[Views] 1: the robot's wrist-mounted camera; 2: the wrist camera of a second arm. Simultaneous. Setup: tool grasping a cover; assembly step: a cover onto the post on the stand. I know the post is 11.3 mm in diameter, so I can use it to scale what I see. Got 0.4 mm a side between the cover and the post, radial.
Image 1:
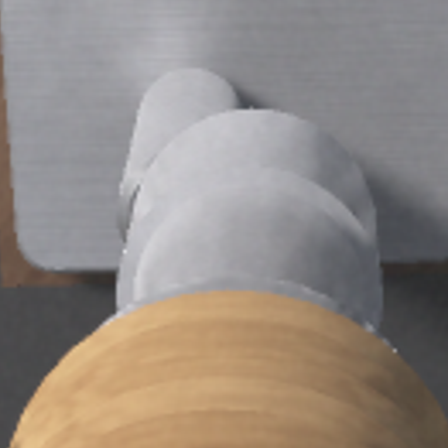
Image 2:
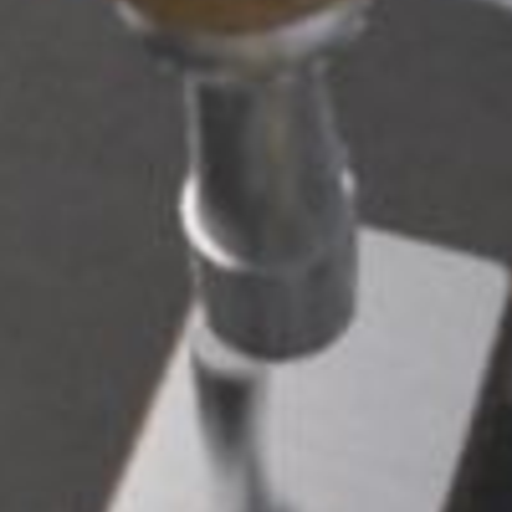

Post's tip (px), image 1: [179, 218]
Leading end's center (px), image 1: [254, 230]
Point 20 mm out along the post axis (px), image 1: [172, 273]
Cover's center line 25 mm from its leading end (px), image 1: [248, 319]
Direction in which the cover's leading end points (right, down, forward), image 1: [0.00, -0.45, 0.89]
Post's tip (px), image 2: [229, 342]
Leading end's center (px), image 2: [279, 294]
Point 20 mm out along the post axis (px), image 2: [222, 253]
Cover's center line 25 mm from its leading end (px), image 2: [266, 174]
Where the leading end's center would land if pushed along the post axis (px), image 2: [280, 346]
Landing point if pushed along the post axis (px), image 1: [254, 199]
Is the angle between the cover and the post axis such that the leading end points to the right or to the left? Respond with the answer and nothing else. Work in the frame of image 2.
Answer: Right
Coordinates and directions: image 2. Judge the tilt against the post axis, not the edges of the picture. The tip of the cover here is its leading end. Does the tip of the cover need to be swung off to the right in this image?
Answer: No.
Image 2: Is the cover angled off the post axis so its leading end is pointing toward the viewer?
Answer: No
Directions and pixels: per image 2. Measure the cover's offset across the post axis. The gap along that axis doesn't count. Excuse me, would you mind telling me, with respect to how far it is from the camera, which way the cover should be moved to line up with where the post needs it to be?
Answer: Farther from the camera
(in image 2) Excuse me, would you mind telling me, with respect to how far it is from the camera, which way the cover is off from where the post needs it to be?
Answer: Too near the camera
